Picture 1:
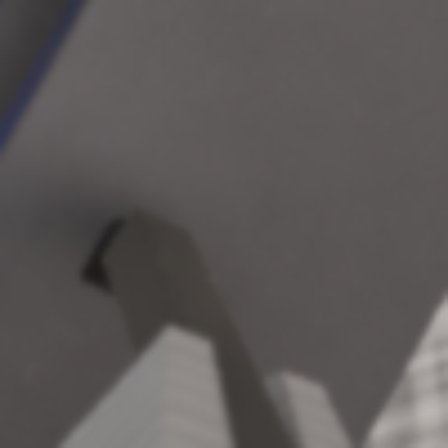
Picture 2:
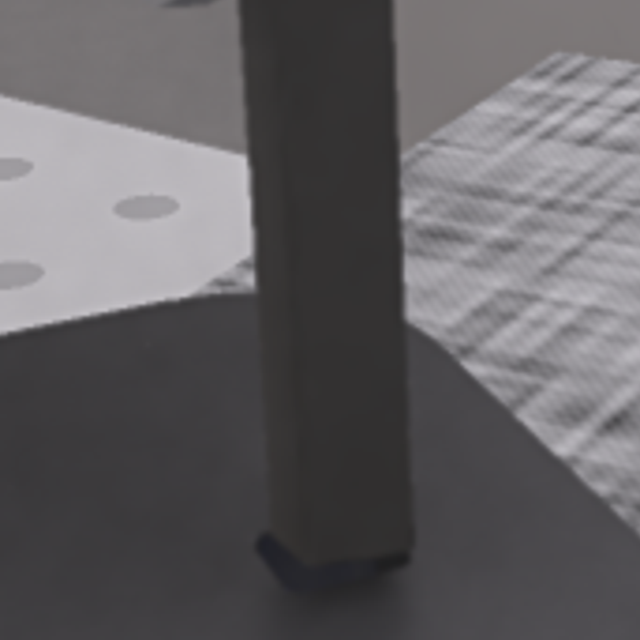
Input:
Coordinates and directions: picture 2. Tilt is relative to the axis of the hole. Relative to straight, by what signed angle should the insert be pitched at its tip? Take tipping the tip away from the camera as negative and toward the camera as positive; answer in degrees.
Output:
-10°

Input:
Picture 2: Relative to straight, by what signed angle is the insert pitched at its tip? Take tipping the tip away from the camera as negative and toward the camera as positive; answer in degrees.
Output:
+10°

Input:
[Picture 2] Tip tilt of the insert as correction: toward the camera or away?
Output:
As correction, the tip should be tilted 10° away from the camera.

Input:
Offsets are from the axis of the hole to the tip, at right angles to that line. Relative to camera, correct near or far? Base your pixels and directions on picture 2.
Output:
Far

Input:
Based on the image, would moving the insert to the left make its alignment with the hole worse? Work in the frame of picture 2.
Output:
No

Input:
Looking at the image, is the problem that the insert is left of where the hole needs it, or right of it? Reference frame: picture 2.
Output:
It's right of it.

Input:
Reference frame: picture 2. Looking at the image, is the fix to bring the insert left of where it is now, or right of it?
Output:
The fix is to bring it left.

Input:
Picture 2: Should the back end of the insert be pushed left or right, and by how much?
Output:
Left, 2°

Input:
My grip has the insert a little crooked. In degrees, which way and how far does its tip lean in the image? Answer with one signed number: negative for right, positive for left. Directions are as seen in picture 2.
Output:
2°
